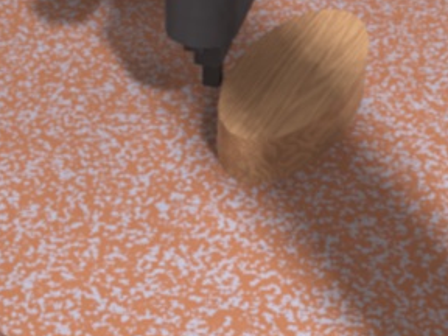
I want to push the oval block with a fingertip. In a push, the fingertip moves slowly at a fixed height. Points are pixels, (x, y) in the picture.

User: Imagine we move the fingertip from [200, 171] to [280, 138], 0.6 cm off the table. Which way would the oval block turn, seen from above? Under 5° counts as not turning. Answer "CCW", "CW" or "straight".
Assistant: CCW
